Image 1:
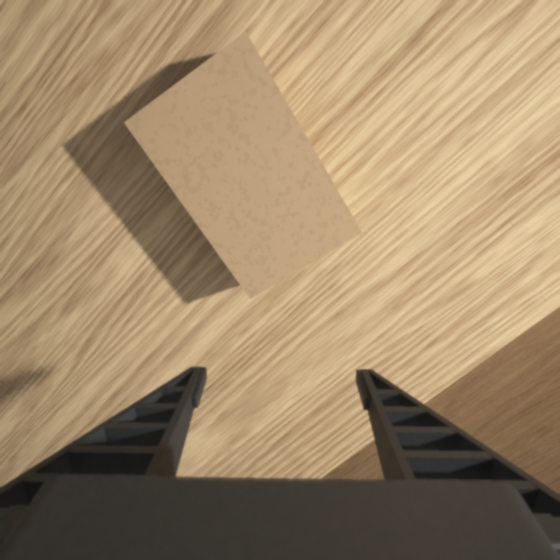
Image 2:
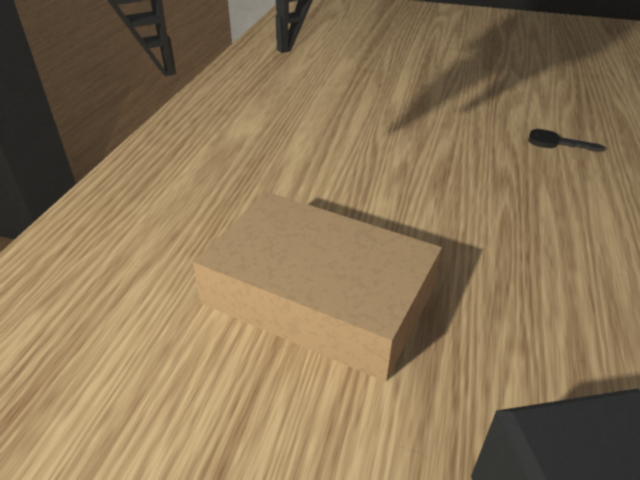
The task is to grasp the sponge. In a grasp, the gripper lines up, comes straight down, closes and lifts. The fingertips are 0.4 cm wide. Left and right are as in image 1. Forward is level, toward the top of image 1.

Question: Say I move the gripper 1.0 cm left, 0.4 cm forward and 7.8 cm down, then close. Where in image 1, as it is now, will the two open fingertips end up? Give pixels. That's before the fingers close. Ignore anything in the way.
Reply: (215, 273) and (308, 274)

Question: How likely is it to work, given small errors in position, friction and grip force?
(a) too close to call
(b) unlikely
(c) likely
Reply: b

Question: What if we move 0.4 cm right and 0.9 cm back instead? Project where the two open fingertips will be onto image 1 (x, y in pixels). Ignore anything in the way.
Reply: (223, 397) and (368, 399)

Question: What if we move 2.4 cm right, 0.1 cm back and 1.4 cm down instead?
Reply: (287, 353) and (421, 354)

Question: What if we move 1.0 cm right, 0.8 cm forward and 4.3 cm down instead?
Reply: (251, 294) and (364, 295)

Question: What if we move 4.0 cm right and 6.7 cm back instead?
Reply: (330, 534) and (456, 536)

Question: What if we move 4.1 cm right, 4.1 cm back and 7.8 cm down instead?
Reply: (318, 357) and (405, 358)

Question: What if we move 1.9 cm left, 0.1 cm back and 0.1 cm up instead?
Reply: (143, 376) and (291, 378)

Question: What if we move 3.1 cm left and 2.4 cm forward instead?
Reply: (91, 299) and (250, 301)
